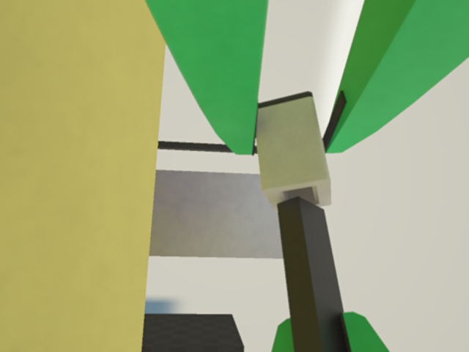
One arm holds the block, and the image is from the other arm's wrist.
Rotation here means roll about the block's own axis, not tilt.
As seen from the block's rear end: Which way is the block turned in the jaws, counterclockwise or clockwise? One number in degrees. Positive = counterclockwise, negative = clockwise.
25
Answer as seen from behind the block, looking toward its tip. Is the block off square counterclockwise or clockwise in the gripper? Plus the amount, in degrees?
Counterclockwise, 25 degrees
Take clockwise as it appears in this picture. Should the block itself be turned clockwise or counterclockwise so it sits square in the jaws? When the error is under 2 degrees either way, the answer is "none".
Clockwise
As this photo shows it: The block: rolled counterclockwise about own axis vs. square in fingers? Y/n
Yes
